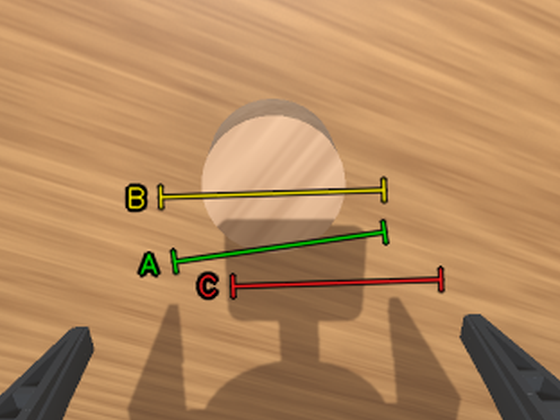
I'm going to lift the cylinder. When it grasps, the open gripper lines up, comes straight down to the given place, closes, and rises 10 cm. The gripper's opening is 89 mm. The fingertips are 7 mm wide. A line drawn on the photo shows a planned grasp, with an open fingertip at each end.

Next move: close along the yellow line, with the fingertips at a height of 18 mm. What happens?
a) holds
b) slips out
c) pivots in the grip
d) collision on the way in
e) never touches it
a
